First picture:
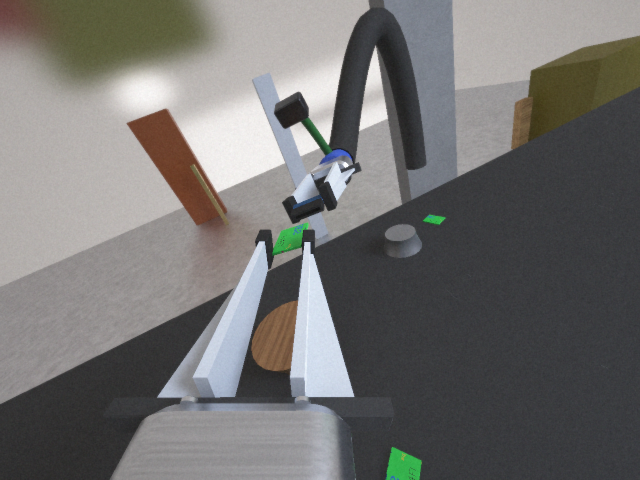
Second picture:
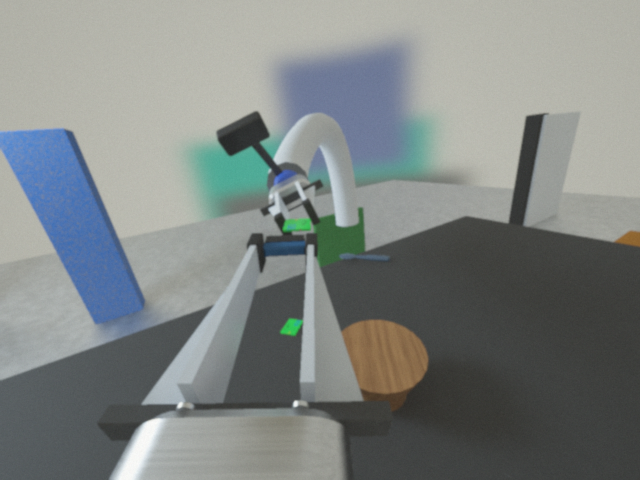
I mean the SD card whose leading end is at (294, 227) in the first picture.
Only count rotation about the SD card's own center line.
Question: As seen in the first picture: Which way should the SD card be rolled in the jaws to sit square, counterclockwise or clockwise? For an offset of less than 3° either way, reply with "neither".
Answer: Clockwise
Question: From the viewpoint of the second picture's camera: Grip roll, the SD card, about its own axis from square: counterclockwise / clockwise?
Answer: Clockwise
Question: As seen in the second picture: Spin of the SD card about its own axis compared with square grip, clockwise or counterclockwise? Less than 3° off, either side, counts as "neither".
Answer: Clockwise
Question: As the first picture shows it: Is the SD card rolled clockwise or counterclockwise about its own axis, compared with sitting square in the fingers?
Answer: Counterclockwise
